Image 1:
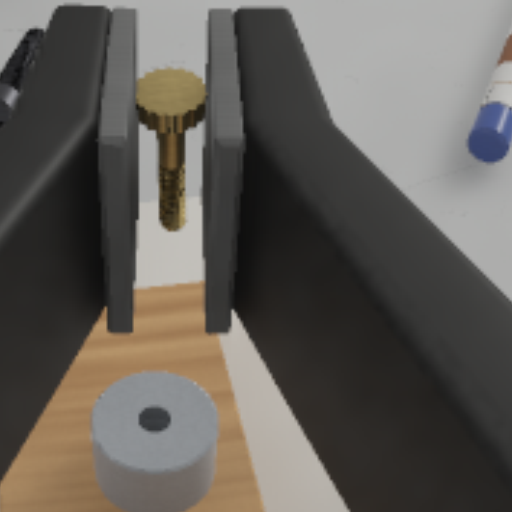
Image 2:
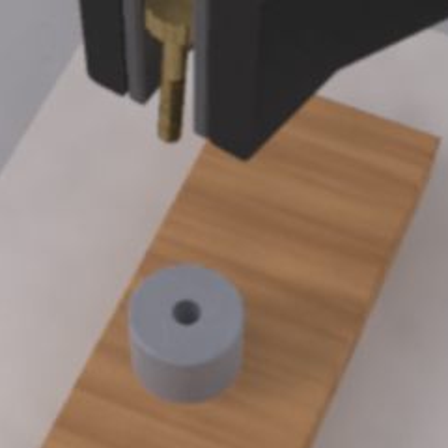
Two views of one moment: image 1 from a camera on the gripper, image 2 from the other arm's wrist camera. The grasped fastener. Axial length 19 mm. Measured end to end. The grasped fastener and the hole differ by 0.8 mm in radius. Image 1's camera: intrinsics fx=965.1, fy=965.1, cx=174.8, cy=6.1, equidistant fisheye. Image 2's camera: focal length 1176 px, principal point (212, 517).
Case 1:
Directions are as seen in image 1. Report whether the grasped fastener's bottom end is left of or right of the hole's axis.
right
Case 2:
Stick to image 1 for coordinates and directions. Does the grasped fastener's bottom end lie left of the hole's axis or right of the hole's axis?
right
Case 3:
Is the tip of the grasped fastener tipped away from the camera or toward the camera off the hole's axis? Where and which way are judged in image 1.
away
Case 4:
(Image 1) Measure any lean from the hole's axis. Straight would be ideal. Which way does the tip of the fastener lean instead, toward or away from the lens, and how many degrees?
Away from the lens, 5°
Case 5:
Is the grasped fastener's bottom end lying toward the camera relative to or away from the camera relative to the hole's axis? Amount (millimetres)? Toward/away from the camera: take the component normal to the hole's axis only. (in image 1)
0 mm
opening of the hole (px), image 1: (154, 419)
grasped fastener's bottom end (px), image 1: (172, 221)
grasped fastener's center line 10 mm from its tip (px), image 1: (171, 158)
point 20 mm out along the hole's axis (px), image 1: (153, 328)
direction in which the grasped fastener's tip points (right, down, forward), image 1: [0.01, 0.81, 0.59]
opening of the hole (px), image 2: (186, 312)
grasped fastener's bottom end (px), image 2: (169, 135)
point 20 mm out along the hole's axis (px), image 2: (186, 232)
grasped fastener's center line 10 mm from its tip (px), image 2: (174, 71)
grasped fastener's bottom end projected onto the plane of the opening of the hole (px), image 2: (173, 307)
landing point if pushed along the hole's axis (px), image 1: (170, 417)
